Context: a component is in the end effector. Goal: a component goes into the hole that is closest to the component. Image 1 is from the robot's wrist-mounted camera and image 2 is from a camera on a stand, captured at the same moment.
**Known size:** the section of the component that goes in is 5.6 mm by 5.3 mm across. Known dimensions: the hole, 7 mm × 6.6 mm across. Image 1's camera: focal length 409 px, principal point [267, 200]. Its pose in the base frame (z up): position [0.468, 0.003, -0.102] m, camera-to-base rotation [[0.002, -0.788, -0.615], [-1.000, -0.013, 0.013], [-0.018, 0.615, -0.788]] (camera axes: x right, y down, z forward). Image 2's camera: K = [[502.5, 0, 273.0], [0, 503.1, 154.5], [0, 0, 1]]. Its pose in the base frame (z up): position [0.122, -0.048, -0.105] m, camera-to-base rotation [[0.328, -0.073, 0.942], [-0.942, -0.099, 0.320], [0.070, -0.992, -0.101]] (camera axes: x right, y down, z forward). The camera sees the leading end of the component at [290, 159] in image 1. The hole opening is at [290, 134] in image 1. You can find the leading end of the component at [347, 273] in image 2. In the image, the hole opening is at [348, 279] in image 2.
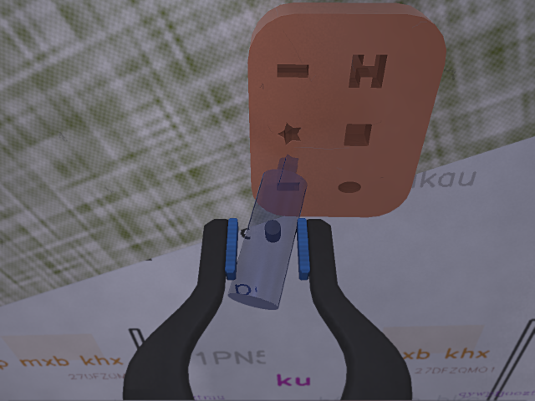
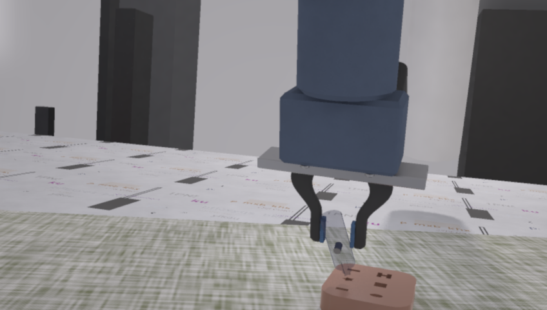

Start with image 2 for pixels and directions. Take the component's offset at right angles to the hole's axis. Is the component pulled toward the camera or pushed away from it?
pulled
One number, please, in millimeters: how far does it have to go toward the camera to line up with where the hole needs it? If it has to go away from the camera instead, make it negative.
-5 mm
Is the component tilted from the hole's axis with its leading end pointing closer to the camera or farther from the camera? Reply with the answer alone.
Farther
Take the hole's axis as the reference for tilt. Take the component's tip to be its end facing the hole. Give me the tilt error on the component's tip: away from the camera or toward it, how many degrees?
Away from the camera, 23°
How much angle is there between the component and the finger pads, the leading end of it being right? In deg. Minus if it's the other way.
14
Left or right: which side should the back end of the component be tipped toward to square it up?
Right
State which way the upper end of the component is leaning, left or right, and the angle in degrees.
Left, 17 degrees
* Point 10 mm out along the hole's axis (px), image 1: [291, 153]
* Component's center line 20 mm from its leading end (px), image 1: [273, 223]
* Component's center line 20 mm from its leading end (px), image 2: [339, 246]
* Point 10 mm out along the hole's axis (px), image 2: [349, 262]
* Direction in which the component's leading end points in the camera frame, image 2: [0.29, 0.86, 0.41]
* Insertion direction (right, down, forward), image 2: [-0.07, 0.99, 0.10]
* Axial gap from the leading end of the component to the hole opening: 5 mm
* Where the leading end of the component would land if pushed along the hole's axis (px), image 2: [346, 281]
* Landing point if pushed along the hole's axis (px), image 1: [289, 150]
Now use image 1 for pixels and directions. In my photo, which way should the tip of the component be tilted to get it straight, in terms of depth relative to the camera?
Away from the camera
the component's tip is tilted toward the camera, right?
yes
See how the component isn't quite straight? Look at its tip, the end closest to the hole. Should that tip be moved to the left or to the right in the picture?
Left
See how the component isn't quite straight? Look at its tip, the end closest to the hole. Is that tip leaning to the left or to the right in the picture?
Right
